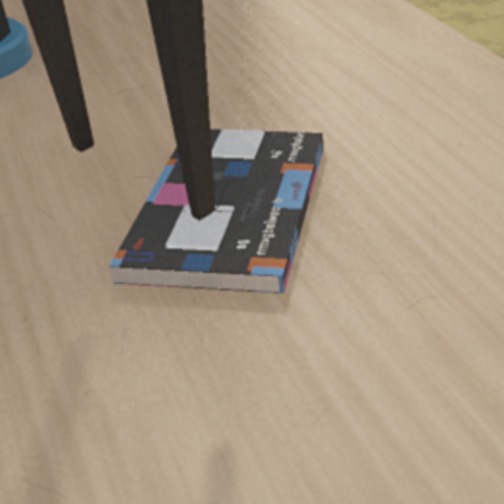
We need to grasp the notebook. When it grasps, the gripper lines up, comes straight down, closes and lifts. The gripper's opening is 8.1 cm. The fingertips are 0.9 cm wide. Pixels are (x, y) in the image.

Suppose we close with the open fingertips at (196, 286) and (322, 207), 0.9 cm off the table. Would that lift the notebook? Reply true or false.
false
